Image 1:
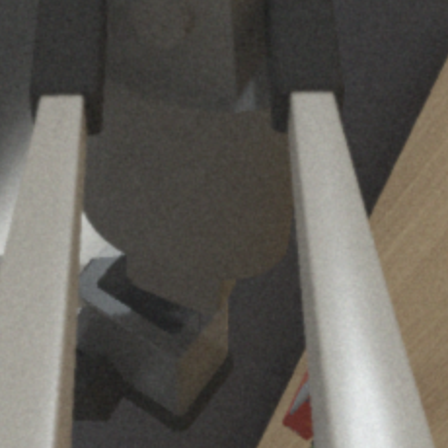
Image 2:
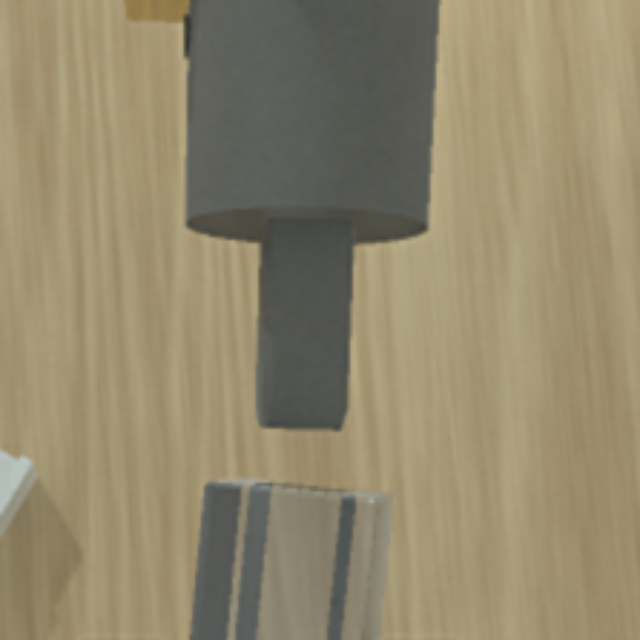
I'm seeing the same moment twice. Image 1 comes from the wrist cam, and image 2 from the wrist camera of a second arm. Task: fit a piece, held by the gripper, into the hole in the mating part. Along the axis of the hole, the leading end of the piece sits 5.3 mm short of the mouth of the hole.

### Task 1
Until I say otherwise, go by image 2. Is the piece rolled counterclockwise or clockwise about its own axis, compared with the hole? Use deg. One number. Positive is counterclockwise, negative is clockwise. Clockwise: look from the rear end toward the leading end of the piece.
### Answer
11

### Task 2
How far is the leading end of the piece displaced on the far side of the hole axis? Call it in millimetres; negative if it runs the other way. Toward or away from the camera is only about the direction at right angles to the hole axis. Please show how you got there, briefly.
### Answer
Image 2: leading end at (298, 428), hole at (305, 487)
Image 1: leading end at (181, 285), hole at (148, 293)
Let g be the gap along the axis, d the offset away from image 2's camera, and s the offset to the right in image 2
s ≈ -1.2 mm
In image 2 it looks 5.5 mm out along the axis: 1.0 g + 0.03 d = 5.5
In image 1 it looks 5.7 mm across the axis (right is positive): 0.84 d - 0.54 s = 5.7
Solving: g = 5.3 mm, d = 6.0 mm
Final answer: 6.0

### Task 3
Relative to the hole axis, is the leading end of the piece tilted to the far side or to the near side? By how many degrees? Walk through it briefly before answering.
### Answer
Leading end at (298, 428)
30 mm back along its center line: (309, 103)
If it were straight, that would be at (331, 105)
The difference has a component of 0.9 px to the near side
At about 2.03 px/mm, that's 0.9 / 2.03 = 0.4 mm
Its rear end leans asin(0.4 / 30) = 1° that way, so its leading end points to the far side
Final answer: far side, 1°
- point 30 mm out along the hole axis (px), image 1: (142, 190)
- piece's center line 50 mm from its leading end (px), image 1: (185, 75)
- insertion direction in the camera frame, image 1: [0.00, 0.70, 0.71]
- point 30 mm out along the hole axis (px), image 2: (340, 155)
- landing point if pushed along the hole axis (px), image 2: (293, 484)
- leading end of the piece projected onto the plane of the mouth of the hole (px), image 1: (181, 302)

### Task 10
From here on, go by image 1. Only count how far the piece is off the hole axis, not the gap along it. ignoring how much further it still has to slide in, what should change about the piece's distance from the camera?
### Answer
make it farther

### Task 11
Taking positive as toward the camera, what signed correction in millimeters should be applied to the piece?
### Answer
-2.1 mm
